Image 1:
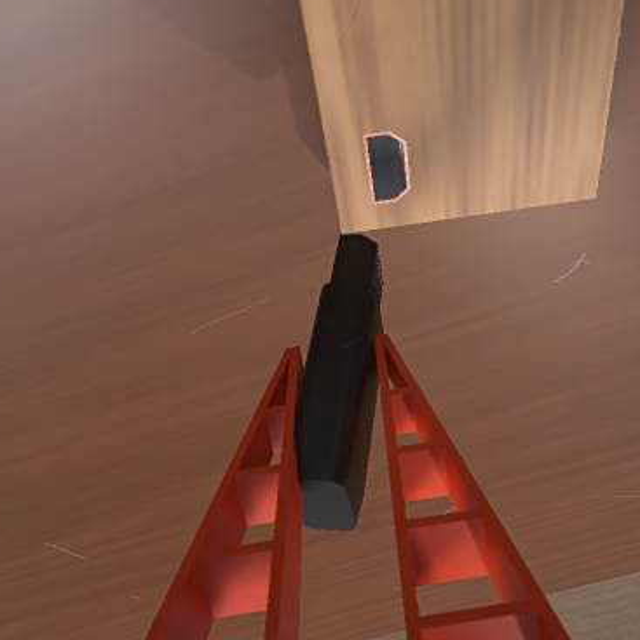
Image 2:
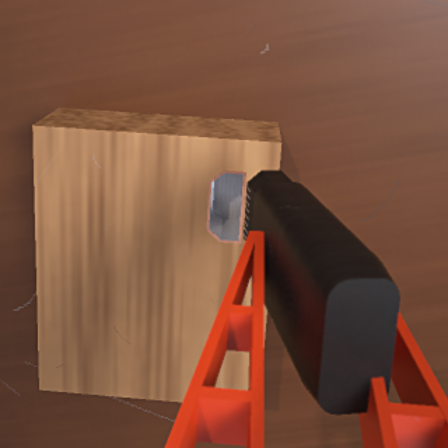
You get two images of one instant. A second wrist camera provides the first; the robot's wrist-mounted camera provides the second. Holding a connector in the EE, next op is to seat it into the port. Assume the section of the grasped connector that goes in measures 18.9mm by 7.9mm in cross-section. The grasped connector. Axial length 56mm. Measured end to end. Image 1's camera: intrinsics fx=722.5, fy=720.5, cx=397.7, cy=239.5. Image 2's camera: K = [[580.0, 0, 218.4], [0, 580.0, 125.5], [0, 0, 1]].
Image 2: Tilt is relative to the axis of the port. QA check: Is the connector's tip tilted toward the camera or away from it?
The tip is tilted 3° away from the camera.

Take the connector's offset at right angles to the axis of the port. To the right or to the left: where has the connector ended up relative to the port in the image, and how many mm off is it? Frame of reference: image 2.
To the right, 8.9 mm

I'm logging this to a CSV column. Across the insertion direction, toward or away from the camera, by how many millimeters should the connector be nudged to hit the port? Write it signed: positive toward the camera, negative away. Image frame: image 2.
-8.6

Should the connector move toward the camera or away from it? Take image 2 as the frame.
away

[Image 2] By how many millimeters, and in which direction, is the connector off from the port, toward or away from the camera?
8.6 mm toward the camera

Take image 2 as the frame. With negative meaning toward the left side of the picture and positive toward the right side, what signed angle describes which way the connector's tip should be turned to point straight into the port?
+13°

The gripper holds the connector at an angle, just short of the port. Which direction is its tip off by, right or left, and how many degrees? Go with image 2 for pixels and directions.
Left, 13 degrees
